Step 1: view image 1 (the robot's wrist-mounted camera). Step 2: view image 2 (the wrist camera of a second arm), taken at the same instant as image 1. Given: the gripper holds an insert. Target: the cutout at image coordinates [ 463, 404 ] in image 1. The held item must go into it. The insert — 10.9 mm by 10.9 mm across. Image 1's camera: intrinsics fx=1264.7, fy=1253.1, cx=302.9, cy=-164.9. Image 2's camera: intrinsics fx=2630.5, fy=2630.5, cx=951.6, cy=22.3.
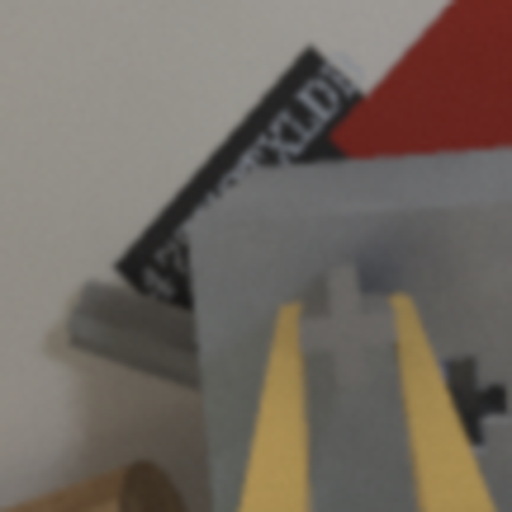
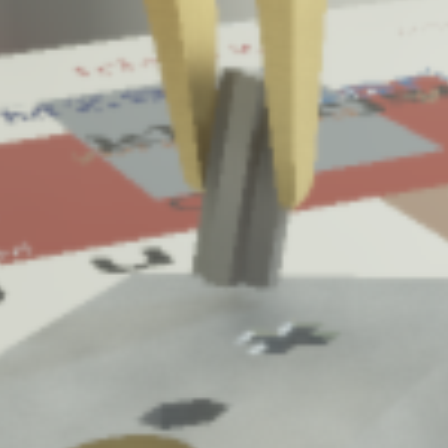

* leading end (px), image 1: (345, 309)
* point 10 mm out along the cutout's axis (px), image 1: (458, 434)
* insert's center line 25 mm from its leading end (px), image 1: (347, 328)
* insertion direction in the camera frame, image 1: [0.18, 0.07, 0.98]
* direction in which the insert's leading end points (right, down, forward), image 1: [0.02, 0.28, 0.96]
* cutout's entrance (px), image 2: (287, 337)
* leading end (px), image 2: (234, 280)
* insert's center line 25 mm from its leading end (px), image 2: (263, 94)
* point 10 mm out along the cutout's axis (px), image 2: (280, 261)
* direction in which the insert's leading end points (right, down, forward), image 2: [-0.16, 0.99, 0.05]
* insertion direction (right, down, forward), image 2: [0.04, 0.98, 0.20]
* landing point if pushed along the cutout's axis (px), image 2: (236, 301)
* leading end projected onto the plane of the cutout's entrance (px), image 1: (348, 303)
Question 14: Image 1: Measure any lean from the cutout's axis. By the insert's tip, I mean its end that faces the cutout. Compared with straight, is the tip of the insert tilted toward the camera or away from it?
The tip is tilted 13.9° away from the camera.
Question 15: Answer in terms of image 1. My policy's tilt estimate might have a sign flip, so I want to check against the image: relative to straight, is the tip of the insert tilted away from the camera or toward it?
The tip is tilted away from the camera.
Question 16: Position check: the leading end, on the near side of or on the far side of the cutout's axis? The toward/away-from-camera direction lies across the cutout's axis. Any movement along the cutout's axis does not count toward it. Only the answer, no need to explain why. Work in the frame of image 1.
near side
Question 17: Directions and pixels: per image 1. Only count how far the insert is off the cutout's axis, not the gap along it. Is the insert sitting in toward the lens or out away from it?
in
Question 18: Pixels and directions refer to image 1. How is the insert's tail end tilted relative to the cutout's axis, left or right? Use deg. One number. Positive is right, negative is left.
4.9
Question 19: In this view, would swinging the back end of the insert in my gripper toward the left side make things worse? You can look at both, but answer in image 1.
No
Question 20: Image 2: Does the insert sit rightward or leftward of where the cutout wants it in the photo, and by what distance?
Leftward, 5.9 mm
